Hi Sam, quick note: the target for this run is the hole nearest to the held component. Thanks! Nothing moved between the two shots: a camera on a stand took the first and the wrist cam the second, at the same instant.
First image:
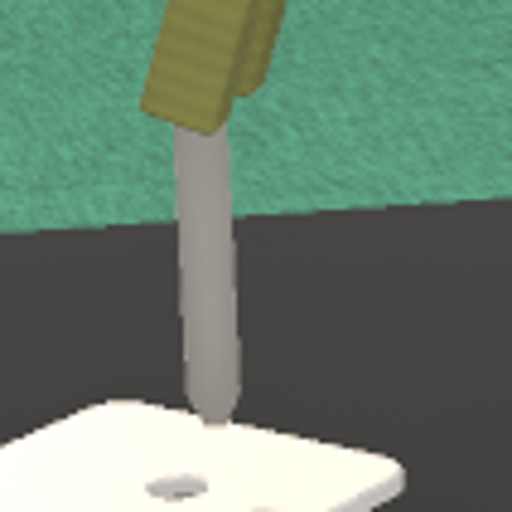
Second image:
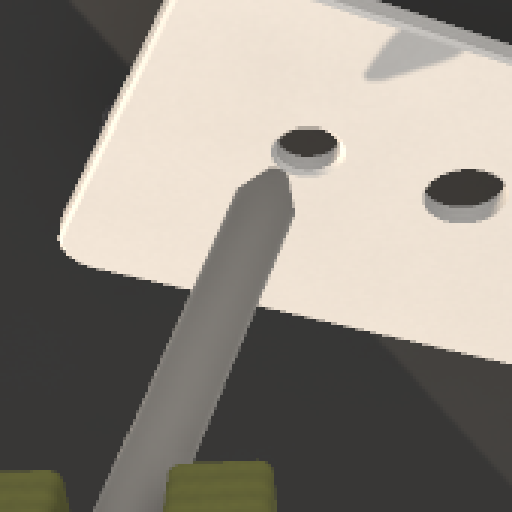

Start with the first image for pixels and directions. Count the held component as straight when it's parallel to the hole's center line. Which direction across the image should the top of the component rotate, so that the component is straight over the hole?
Left
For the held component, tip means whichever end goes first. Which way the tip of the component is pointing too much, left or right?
It points too much to the left.
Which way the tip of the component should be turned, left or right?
It should be turned to the right.
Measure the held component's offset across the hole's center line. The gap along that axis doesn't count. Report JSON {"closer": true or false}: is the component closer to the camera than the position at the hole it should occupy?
{"closer": false}
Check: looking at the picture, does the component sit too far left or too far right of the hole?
Too far right
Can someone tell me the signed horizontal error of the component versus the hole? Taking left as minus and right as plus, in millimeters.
+4 mm
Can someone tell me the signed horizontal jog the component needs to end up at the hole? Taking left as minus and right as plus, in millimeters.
-4 mm
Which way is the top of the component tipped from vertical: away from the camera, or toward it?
away
